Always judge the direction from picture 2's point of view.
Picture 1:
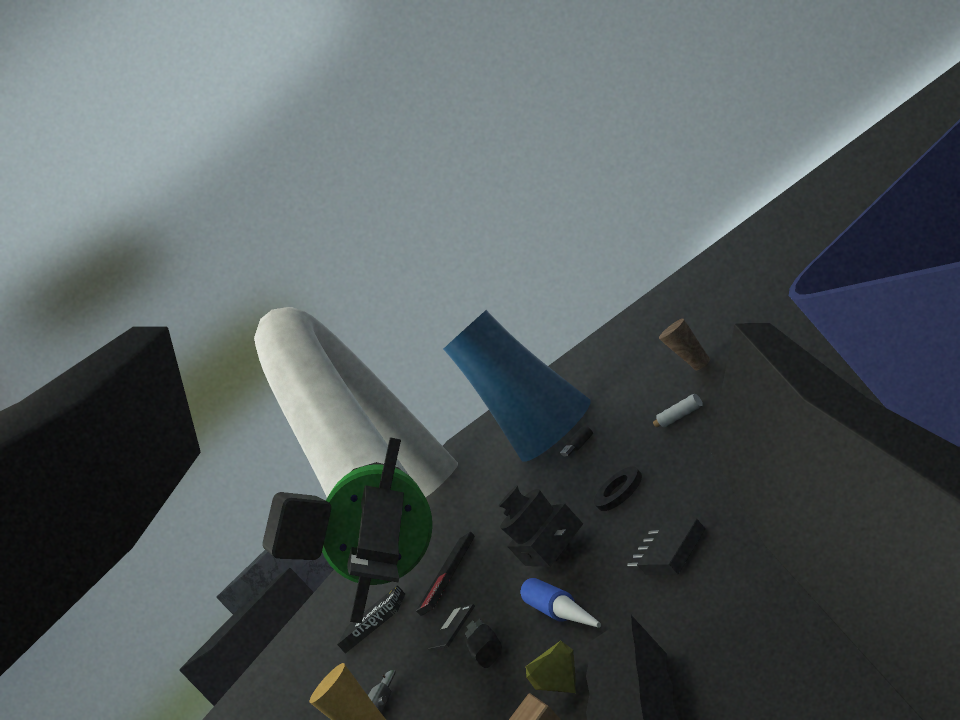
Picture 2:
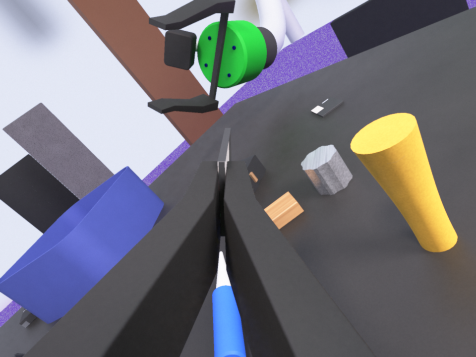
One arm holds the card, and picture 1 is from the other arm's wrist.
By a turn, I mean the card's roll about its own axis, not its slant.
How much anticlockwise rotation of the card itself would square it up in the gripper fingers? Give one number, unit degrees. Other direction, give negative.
0.0
